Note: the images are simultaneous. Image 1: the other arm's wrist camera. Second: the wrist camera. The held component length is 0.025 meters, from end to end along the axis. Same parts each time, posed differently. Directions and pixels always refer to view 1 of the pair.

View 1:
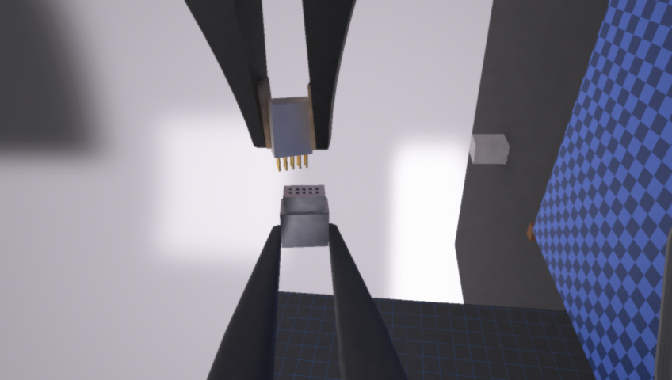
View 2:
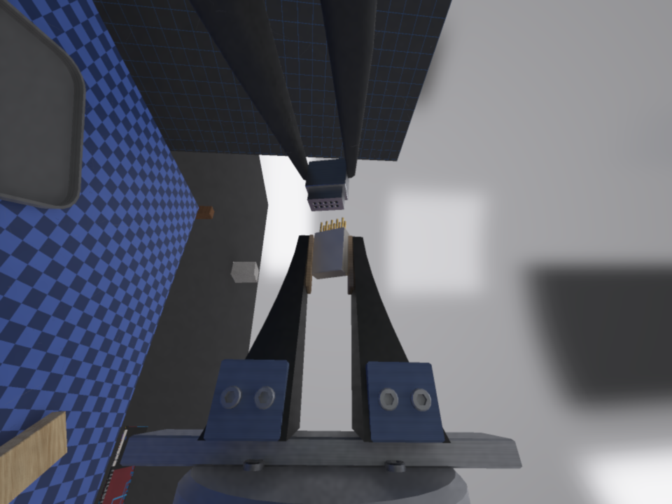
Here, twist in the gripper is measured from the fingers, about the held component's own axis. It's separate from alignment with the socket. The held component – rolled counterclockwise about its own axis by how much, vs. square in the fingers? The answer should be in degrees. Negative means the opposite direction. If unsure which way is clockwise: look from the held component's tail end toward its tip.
26
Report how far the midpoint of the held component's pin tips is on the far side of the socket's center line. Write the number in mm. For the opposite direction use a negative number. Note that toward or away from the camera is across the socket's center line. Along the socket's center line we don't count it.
0
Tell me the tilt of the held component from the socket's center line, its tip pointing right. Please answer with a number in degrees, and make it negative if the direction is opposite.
0
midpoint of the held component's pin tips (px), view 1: (292, 167)

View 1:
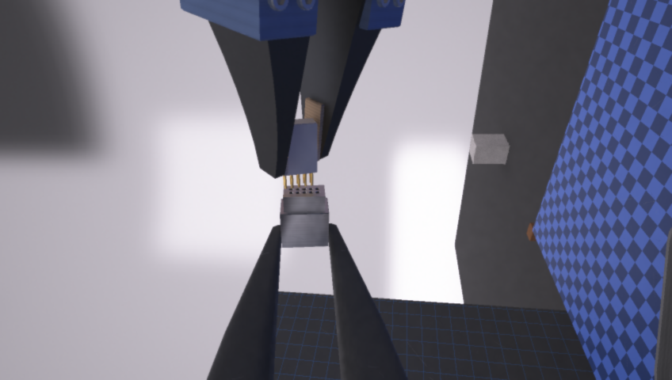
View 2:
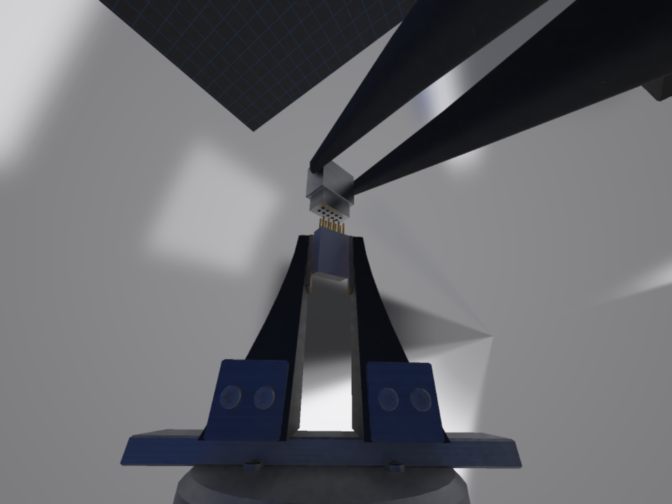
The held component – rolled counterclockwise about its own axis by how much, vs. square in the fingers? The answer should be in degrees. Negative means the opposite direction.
-31
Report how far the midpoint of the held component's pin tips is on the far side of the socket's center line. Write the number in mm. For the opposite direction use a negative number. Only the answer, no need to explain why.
1
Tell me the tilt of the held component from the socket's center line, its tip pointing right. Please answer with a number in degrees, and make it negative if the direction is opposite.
1
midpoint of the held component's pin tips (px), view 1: (298, 185)

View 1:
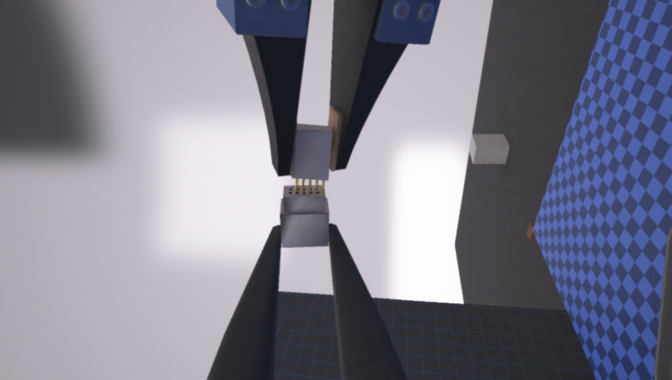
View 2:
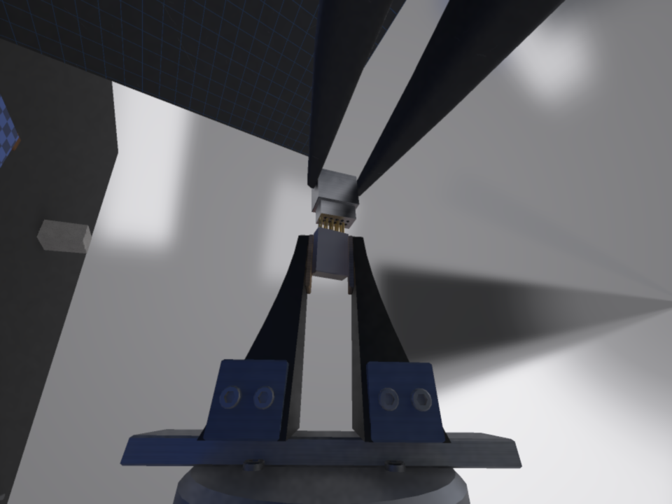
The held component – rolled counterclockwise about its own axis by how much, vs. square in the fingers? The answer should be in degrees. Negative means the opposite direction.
-22
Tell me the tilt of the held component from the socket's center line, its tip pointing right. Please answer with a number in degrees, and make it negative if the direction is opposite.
-3
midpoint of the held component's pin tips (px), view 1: (309, 189)

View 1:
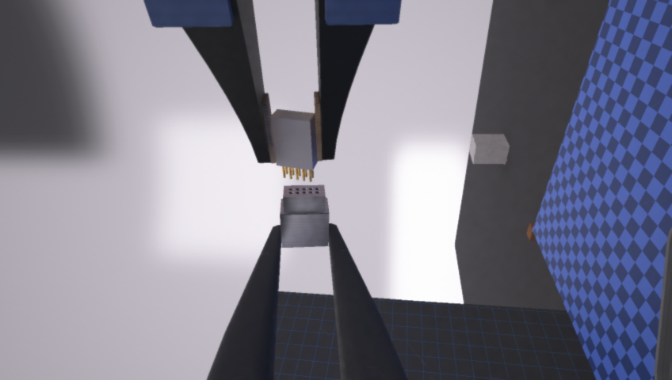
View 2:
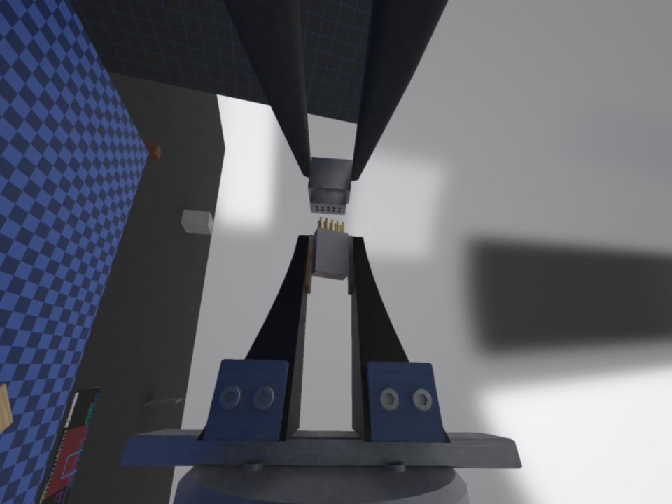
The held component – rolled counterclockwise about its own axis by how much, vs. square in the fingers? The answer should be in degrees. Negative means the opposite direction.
-19
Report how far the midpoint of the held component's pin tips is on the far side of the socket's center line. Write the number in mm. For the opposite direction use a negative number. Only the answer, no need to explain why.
-1
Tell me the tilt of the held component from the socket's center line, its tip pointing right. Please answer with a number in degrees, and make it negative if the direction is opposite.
3
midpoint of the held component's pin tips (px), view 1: (298, 177)

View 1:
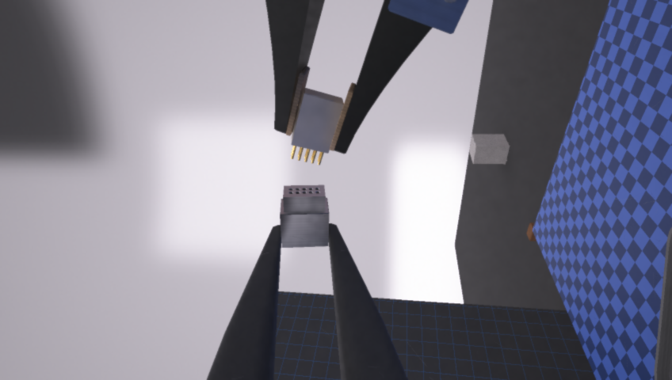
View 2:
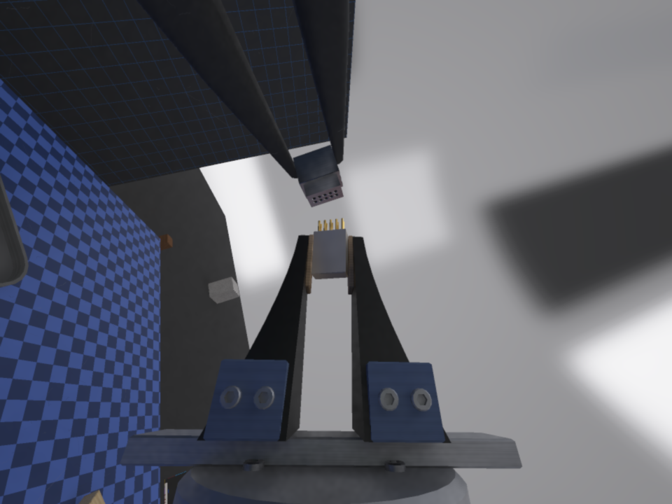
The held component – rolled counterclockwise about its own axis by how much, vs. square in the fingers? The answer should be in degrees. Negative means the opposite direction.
14
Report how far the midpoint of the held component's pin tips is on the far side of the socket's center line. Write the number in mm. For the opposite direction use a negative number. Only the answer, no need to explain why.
1
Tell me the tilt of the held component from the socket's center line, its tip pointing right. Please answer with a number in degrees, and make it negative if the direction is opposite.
-15
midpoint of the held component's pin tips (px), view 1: (305, 159)
